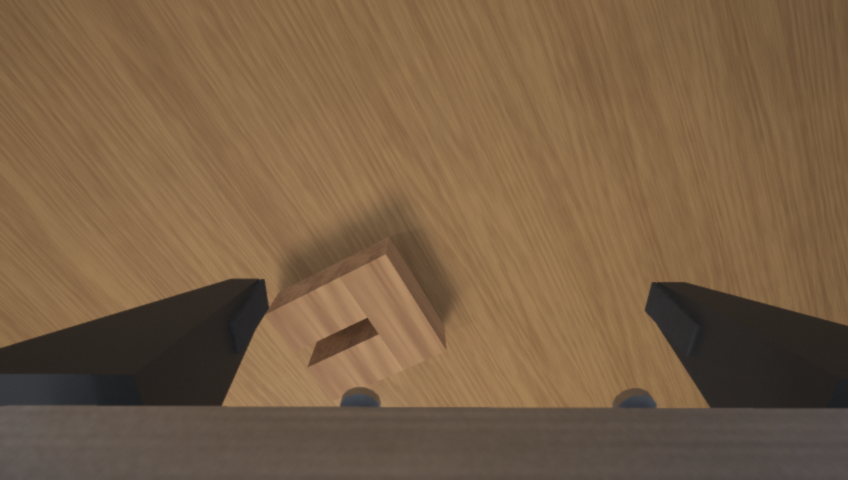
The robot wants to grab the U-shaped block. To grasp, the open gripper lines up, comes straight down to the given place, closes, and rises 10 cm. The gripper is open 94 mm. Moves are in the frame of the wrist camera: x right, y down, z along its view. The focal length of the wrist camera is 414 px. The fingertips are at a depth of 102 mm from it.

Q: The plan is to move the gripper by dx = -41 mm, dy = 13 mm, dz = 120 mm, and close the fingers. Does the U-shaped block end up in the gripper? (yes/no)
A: no
